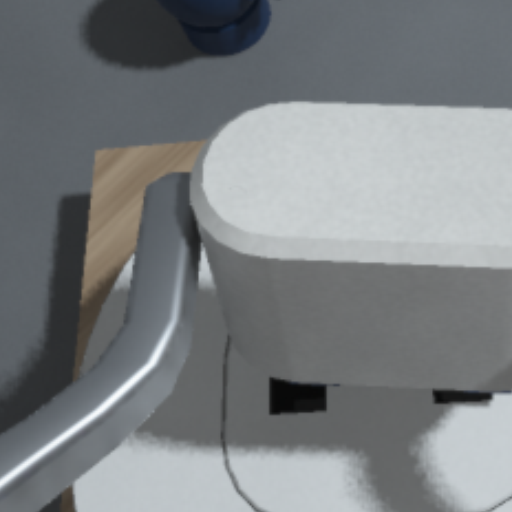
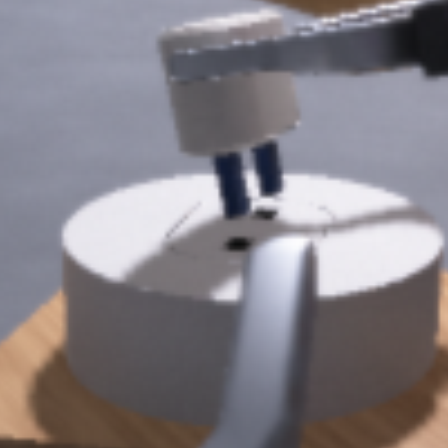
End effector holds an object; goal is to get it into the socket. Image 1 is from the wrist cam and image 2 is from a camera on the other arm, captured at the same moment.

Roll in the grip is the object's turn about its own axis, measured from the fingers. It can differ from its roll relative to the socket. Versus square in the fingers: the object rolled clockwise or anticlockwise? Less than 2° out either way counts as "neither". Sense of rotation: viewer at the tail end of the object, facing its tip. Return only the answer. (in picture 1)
clockwise
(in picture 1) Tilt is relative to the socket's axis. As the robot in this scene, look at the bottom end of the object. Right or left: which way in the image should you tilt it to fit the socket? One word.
right
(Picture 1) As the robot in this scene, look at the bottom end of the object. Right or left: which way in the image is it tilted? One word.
left
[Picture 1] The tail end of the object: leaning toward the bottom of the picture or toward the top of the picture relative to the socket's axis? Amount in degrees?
up, 13.7°
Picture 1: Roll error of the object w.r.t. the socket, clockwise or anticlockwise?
clockwise
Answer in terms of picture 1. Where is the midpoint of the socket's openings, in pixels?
(379, 386)
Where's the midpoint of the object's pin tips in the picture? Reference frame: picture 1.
(402, 376)
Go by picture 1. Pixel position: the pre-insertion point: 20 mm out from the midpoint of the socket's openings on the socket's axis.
(357, 348)
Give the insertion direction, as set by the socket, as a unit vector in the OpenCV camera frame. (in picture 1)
[0.12, 0.45, 0.89]
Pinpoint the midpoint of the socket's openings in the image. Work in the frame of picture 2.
(252, 228)
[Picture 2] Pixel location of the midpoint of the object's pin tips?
(256, 204)
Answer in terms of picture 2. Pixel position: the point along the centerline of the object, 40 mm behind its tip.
(223, 34)
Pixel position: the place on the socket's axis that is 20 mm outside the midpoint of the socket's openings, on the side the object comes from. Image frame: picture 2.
(253, 145)
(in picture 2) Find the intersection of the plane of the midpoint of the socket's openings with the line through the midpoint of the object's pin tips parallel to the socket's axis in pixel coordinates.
(256, 223)
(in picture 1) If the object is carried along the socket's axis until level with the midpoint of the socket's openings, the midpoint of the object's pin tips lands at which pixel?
(405, 384)
